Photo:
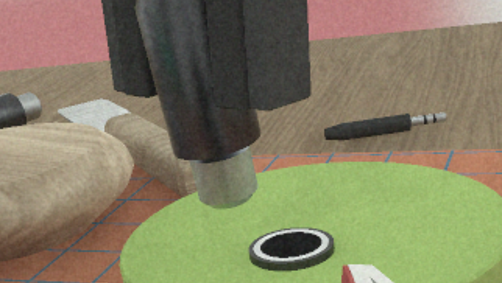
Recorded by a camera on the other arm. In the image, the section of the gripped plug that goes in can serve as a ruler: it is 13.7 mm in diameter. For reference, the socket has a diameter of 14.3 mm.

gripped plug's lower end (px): (230, 199)
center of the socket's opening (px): (290, 244)
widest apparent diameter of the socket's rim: 62 px
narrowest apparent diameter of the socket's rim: 25 px
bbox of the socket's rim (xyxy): [260, 232, 321, 258]
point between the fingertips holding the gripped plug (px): (205, 94)
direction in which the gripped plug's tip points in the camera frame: [0.23, 0.86, 0.46]
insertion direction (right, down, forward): [0.15, 0.89, 0.44]
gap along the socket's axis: 12 mm
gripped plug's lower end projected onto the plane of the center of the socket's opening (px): (237, 246)
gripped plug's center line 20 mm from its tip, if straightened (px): (217, 114)
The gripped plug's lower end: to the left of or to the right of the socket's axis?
left
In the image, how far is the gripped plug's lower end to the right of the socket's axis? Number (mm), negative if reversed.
-12
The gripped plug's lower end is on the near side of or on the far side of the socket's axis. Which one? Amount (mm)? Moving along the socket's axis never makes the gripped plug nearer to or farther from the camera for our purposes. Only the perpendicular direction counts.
3 mm to the far side
